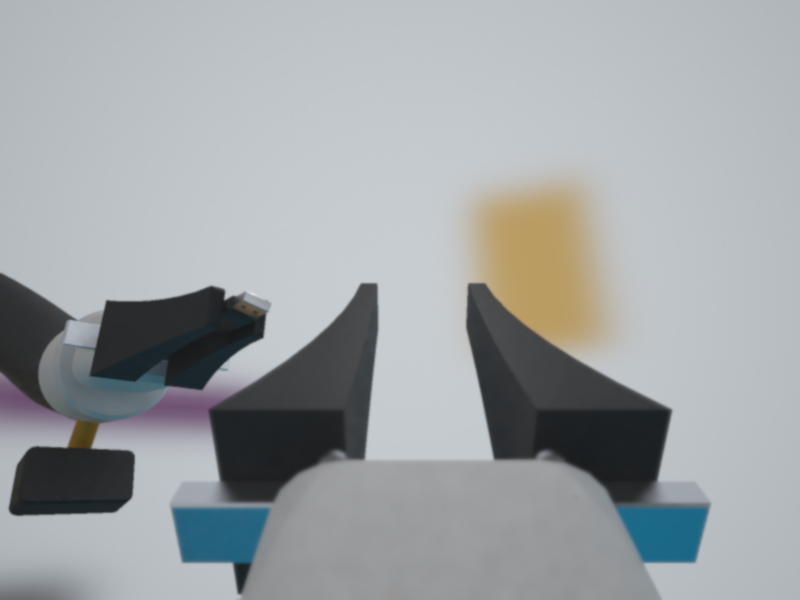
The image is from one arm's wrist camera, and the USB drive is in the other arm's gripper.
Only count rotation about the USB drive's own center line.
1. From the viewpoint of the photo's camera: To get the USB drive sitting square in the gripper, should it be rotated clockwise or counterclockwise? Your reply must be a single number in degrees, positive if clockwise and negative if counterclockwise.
-12.1

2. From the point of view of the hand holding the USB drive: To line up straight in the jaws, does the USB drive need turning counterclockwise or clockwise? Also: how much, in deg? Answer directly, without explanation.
12.1 degrees clockwise

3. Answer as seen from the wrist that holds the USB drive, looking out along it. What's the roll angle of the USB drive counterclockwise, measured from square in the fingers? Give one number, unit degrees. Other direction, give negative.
12.1

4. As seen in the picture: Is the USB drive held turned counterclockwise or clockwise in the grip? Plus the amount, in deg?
12.1 degrees clockwise
